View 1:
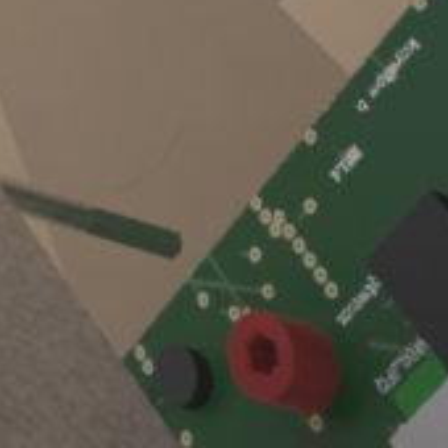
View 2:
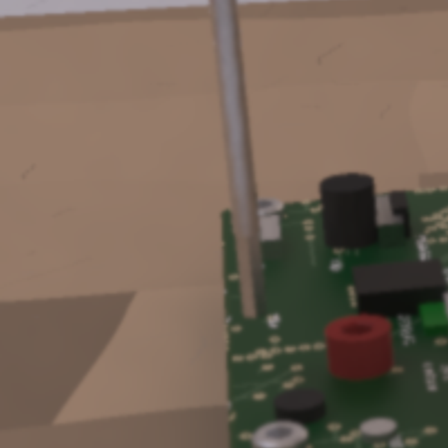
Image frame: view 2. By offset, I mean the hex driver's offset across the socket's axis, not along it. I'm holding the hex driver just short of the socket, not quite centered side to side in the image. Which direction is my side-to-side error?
Leftward.
